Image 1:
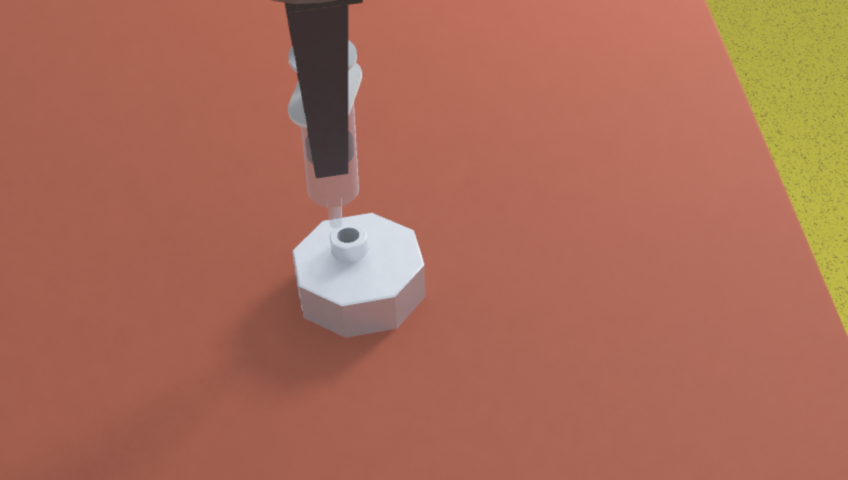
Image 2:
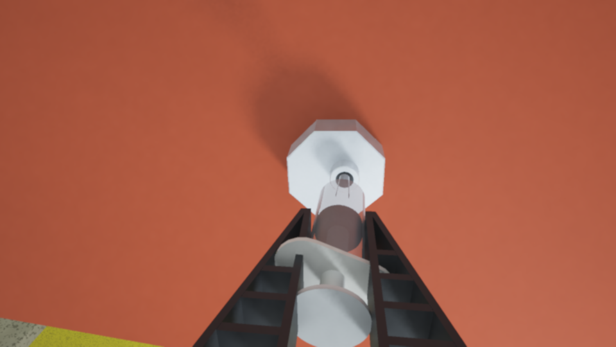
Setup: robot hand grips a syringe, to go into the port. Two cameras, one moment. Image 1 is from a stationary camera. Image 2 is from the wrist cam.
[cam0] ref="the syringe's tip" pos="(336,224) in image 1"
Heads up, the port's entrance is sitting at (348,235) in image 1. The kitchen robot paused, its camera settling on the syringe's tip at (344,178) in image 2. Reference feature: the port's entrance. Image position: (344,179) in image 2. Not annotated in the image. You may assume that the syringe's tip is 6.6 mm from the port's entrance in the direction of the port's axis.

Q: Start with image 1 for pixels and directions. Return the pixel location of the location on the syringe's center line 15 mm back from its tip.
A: (333,195)
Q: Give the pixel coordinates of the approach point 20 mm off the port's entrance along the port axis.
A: (344,195)
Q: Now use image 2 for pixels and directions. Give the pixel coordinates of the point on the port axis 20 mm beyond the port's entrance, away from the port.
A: (344,201)
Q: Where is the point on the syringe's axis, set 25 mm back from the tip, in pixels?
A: (341,208)
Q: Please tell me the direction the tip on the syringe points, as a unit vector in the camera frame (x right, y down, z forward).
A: [0.16, -0.46, 0.87]
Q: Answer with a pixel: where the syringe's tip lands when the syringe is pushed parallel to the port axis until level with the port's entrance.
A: (344,172)
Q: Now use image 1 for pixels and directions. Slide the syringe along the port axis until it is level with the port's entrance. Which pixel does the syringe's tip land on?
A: (337,237)
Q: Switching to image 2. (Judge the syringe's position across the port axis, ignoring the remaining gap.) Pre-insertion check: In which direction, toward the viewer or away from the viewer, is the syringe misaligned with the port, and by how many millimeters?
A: Toward the viewer, 4 mm
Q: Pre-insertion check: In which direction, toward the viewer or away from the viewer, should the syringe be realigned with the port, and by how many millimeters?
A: Away from the viewer, 4 mm
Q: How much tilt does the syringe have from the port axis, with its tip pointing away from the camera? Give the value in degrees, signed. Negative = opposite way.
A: -1.1
